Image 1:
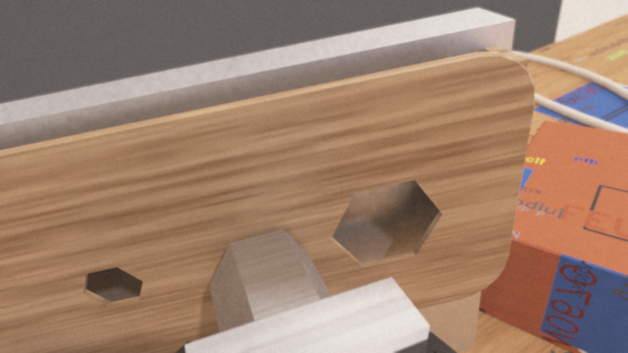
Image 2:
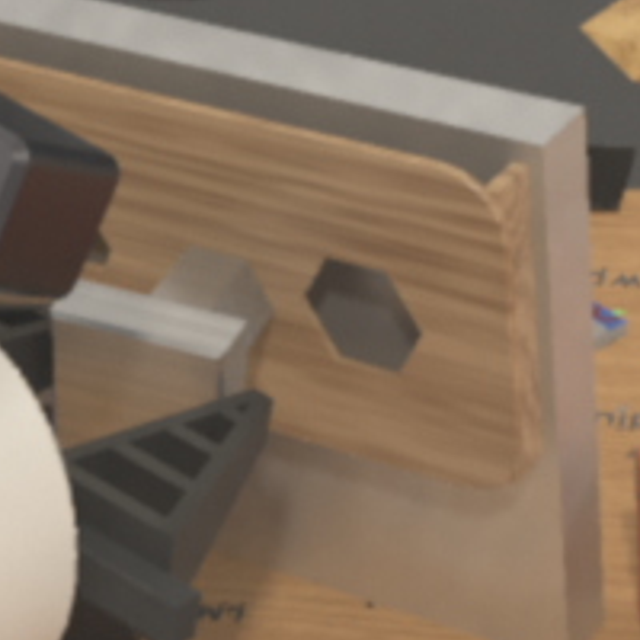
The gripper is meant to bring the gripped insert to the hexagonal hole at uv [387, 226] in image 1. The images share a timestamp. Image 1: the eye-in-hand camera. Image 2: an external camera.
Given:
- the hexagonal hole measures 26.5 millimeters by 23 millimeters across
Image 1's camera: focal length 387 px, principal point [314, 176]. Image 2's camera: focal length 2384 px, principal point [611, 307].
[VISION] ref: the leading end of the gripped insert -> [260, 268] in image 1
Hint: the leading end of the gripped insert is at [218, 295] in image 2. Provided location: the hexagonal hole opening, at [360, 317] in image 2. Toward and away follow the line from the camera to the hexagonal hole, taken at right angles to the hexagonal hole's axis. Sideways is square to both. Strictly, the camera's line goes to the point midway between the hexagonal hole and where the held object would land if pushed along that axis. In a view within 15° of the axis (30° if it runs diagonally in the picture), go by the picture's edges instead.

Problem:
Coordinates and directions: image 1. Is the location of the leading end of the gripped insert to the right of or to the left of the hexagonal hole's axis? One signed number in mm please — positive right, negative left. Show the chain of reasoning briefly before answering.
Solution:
Tip at [260, 268], hexagonal hole at [387, 226]
Gap along the axis ≈ 2.5 mm
Pushed straight in, it lands at [260, 260]
Its miss has a component of 131.1 px left
Scale that way ≈ 4.36 px/mm
Offset = 131.1 / 4.36 = 30.1 mm
=> -30.1

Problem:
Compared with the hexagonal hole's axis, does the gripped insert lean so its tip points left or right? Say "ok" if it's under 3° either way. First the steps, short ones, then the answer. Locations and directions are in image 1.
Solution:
Tip at [260, 268]
20 mm back along its center line: [289, 341]
If it were straight, that would be at [265, 349]
The difference has a component of 25.0 px right
At about 5.55 px/mm, that's 25.0 / 5.55 = 4.5 mm
Its rear end leans asin(4.5 / 20) = 13° that way, so its tip points left
=> Left

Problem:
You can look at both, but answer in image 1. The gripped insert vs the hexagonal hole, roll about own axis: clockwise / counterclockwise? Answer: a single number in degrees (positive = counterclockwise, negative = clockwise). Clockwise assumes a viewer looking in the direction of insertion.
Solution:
-8
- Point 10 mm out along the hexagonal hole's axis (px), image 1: [402, 257]
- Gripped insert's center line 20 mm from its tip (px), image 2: [175, 353]
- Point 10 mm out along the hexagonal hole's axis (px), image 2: [330, 345]
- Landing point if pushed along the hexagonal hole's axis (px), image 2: [225, 288]

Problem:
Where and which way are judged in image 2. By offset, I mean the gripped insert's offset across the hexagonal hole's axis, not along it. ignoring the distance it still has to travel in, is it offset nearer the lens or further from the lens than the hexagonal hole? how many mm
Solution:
further from the lens, 22.1 mm

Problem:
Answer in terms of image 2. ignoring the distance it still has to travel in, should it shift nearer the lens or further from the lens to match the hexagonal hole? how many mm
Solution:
nearer the lens, 22.1 mm
